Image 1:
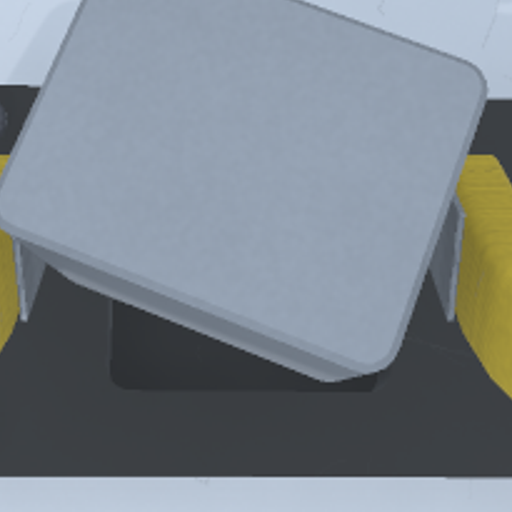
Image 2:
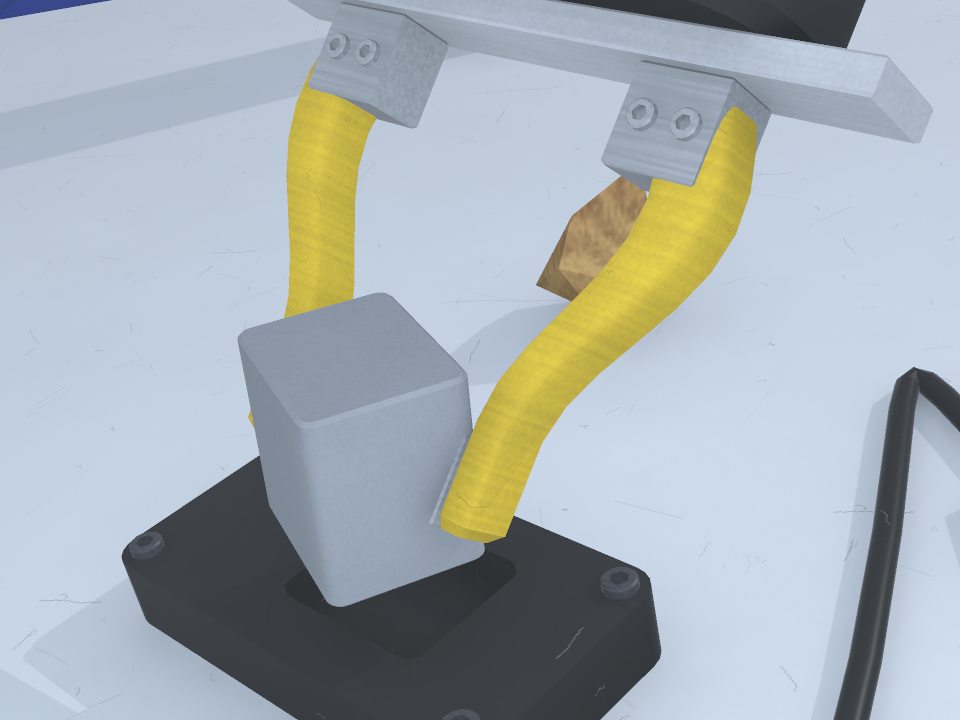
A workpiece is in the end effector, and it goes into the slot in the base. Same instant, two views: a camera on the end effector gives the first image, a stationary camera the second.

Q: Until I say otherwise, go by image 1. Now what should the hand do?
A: Swing the workpiece's upper end 4 degrees to the right and 4 degrees toward the top of the picture, pivoting on its lower end. Turn it 21 degrees anticlockwise, as seen from its upper end. Move the workpiece 2 mm to the right and 4 mm toward the bottom of the picture. Then push it straight in.

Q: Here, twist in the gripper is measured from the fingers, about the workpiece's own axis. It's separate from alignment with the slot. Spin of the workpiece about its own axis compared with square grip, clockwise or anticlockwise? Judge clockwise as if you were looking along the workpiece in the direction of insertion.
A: clockwise

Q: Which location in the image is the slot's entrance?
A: (250, 278)

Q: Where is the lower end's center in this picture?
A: (241, 219)

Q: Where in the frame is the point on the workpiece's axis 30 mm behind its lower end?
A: (242, 157)

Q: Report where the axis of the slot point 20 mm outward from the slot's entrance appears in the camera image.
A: (265, 242)

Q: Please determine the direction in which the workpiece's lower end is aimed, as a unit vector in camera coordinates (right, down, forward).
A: [0.00, 0.23, 0.97]

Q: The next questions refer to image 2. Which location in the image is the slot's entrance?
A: (399, 578)

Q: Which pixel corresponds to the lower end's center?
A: (373, 528)

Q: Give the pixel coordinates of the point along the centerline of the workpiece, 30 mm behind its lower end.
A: (351, 378)

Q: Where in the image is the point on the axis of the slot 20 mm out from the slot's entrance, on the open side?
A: (374, 489)

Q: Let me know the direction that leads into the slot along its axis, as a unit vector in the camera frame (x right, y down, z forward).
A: [0.18, 0.85, 0.50]

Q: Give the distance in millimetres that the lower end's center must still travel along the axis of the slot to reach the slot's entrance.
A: 15 mm

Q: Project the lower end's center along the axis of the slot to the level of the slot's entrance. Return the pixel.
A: (392, 595)

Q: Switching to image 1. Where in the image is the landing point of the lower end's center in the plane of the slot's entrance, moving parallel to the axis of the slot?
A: (232, 248)
